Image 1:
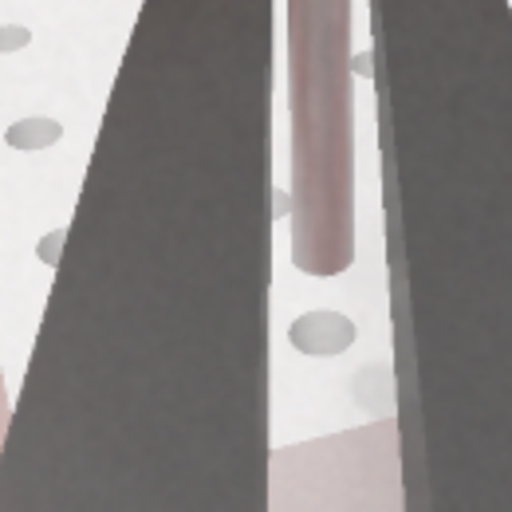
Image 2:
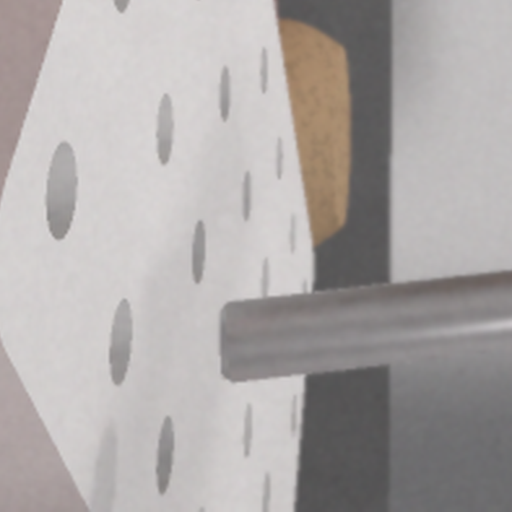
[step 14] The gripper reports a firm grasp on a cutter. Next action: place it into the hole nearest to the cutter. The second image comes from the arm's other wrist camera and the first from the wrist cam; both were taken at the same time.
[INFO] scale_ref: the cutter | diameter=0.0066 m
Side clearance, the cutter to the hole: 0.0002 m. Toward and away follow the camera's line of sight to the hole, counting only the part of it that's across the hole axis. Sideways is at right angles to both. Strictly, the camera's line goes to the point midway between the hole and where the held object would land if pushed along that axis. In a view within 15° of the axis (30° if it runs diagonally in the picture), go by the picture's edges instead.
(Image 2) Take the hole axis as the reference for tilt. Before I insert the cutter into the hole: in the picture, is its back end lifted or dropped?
Lifted

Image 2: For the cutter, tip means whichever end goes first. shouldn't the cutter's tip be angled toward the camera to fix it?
no

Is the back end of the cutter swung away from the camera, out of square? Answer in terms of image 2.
Yes

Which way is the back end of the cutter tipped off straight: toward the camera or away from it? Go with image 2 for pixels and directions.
The back end is tipped away from the camera.
